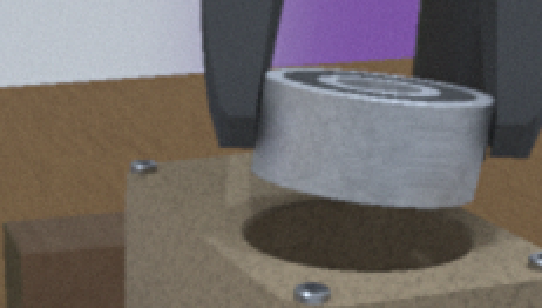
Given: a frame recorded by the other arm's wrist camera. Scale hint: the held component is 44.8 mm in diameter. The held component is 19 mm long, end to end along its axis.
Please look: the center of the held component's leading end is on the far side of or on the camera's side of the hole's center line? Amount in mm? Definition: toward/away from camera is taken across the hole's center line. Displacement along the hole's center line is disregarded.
far side, 4.9 mm
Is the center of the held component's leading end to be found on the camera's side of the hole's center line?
no
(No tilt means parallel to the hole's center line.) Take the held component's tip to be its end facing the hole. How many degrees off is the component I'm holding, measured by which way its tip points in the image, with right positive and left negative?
-5.2°
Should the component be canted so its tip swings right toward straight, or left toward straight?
Right
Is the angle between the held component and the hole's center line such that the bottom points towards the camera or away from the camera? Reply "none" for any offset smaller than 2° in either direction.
towards
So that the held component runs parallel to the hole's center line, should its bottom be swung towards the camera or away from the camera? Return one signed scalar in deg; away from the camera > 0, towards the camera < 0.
+5.9
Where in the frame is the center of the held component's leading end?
(360, 181)
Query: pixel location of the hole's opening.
(356, 232)
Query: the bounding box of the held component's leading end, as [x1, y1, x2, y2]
[251, 158, 473, 207]
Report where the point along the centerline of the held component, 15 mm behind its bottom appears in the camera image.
(375, 105)
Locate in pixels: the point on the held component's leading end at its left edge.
(251, 166)
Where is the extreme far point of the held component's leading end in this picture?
(361, 162)
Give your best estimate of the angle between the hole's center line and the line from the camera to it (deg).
71.9°
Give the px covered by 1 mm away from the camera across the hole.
1.6
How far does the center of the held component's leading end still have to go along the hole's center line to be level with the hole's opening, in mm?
9.3 mm
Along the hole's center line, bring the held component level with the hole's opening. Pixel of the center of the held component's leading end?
(356, 225)
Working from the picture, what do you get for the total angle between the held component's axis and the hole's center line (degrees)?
7.9°
